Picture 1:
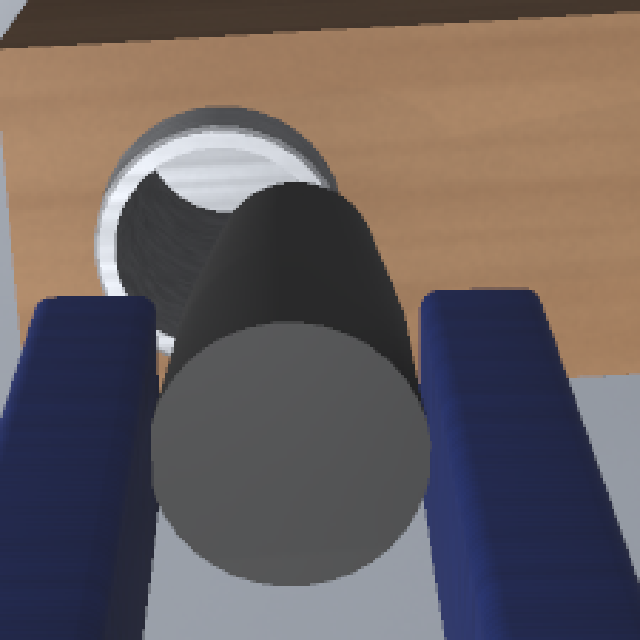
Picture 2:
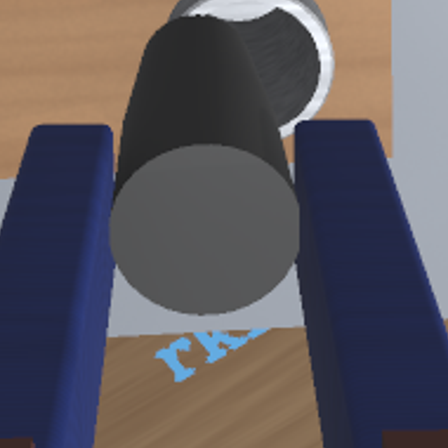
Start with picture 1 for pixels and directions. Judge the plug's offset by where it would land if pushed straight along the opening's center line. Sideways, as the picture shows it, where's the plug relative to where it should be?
Too far right

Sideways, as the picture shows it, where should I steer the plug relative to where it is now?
Further left

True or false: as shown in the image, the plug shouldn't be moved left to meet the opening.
False
